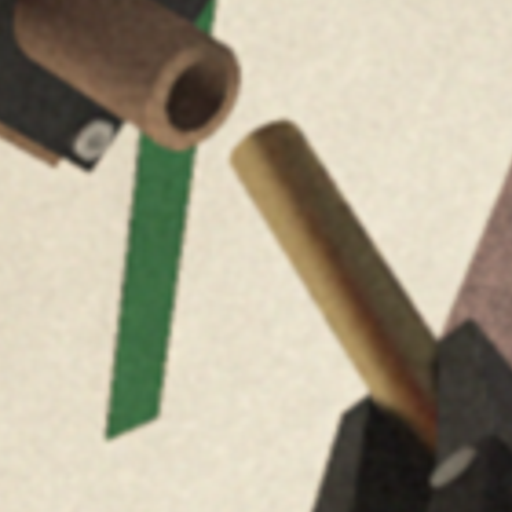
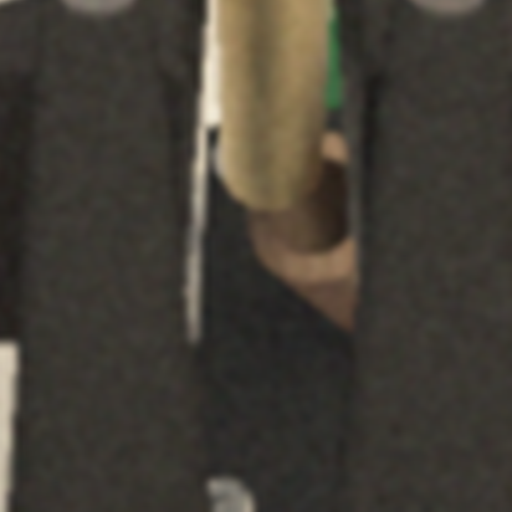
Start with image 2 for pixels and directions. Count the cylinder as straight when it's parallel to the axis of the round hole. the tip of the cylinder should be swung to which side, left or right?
right

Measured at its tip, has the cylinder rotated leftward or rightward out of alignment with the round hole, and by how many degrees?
Leftward, 22°

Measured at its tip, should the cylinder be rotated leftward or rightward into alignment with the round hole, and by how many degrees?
Rightward, 22°

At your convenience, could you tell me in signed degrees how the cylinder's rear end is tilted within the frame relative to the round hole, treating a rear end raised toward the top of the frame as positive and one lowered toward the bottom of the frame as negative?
+6°

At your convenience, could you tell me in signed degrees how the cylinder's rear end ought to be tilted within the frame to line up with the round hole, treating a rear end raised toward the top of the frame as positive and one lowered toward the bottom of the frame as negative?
-6°

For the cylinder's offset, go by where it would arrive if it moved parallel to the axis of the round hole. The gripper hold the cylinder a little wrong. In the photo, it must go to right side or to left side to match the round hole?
Left side

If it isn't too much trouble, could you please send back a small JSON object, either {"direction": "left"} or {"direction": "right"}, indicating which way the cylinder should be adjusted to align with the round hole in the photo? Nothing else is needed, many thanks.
{"direction": "left"}
